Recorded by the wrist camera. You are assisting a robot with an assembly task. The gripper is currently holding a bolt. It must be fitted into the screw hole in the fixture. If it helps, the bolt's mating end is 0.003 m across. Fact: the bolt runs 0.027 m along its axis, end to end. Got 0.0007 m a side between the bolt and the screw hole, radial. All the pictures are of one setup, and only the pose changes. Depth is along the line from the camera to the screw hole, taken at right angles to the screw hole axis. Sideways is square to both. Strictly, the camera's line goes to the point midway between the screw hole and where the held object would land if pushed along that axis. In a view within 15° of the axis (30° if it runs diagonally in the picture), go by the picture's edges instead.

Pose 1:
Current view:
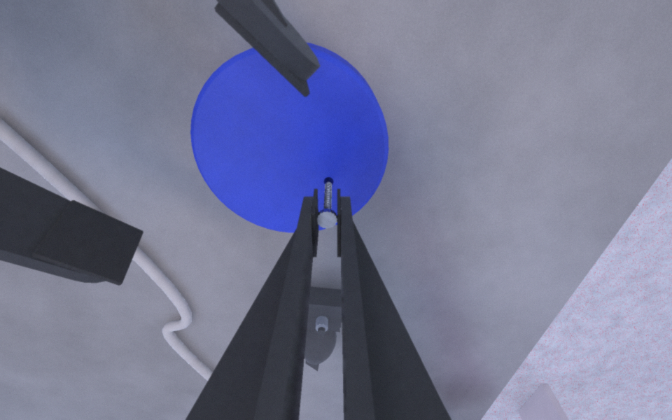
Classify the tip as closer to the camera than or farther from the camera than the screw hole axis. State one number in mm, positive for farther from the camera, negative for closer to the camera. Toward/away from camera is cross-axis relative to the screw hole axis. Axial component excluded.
0.0
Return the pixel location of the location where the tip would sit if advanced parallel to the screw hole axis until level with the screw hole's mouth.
(328, 181)

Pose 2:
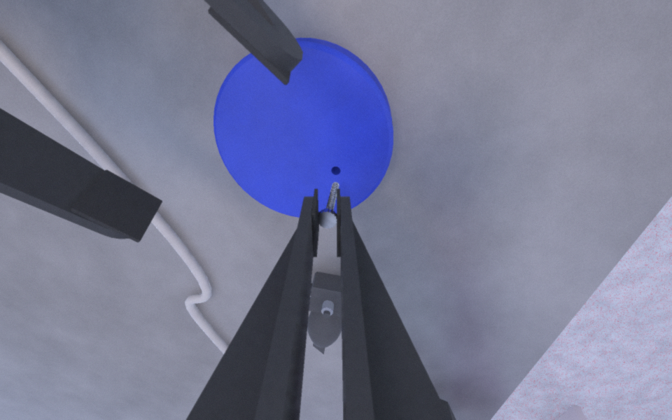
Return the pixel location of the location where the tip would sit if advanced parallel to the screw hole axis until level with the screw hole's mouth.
(339, 171)

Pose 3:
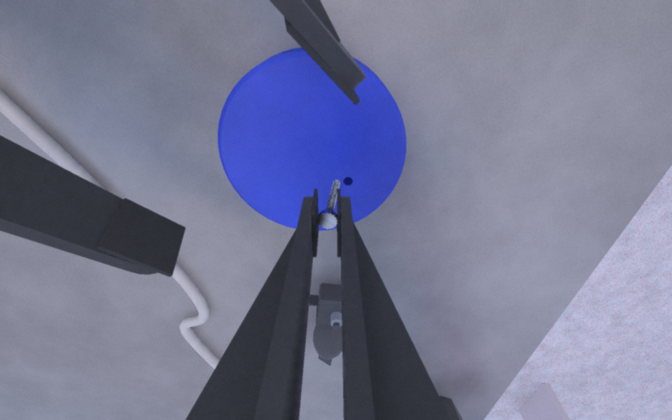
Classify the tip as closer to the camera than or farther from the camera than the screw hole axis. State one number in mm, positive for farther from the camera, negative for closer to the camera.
-4.1
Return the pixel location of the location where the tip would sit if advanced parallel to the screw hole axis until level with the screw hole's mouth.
(336, 173)

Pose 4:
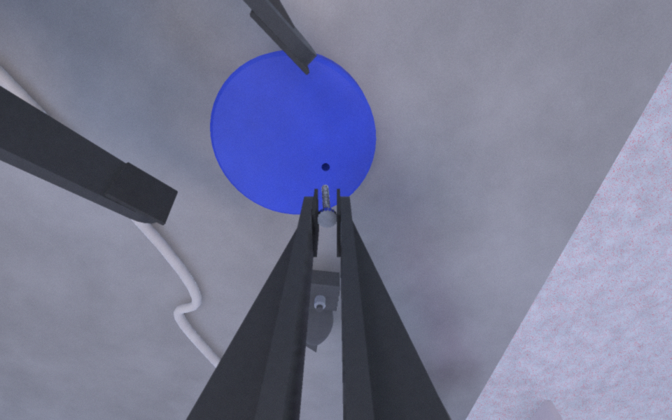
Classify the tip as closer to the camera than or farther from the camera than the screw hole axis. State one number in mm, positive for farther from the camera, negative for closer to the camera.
-1.8
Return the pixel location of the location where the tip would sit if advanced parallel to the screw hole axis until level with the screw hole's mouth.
(326, 163)

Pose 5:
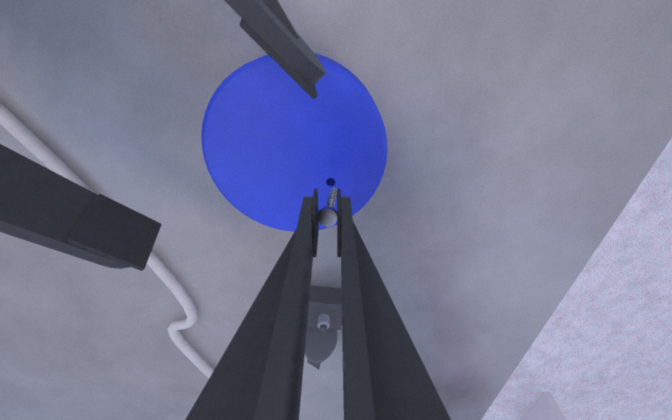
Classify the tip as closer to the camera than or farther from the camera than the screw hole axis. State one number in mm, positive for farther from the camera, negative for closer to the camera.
-0.8
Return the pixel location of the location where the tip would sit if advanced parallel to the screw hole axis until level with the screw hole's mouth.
(334, 180)

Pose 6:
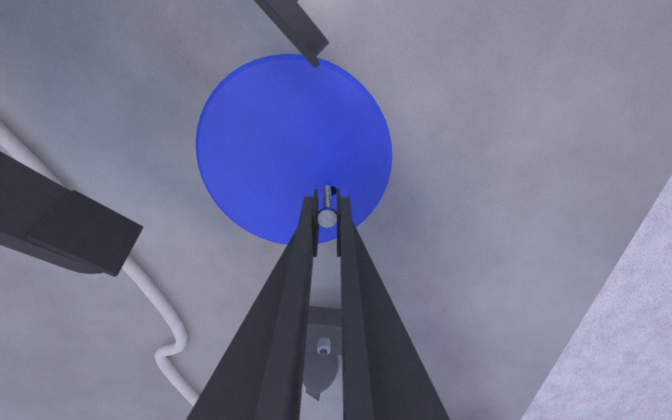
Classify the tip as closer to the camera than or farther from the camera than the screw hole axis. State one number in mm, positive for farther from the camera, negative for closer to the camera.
-1.2
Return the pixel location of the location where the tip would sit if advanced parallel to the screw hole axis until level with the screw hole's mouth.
(327, 188)

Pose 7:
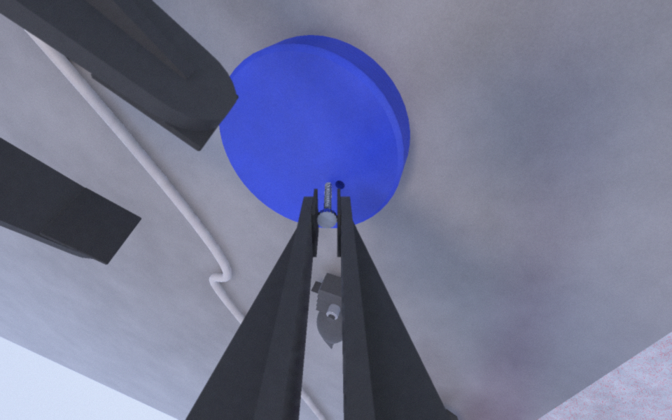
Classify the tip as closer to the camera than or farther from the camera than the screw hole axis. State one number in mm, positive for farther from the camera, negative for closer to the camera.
2.1
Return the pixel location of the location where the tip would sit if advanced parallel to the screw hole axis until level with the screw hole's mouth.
(329, 183)
